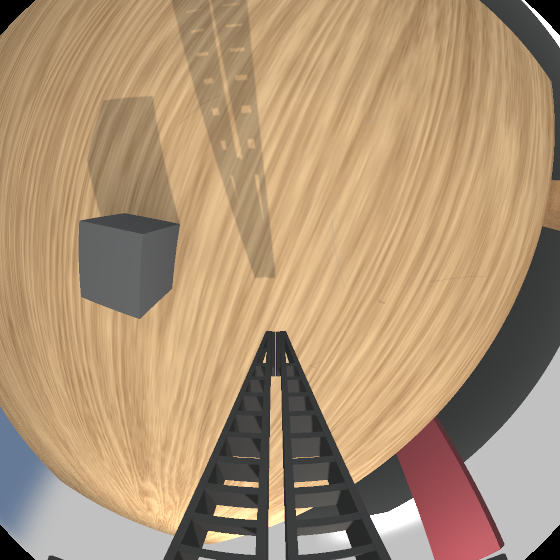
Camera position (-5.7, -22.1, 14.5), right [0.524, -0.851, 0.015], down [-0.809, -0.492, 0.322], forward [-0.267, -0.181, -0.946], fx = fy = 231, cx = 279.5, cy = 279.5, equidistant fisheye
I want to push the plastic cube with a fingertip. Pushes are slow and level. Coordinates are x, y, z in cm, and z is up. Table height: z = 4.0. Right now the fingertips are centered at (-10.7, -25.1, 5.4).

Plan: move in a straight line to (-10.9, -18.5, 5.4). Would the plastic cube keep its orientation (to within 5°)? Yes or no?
Yes

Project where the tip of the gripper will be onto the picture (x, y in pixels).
(149, 268)

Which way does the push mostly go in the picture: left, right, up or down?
left

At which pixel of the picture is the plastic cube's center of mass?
(128, 258)

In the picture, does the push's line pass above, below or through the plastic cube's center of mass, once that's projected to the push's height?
Through it

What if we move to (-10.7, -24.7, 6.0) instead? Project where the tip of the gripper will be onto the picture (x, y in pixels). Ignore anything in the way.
(268, 339)

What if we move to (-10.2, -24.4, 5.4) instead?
(267, 321)

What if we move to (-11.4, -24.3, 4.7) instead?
(255, 331)
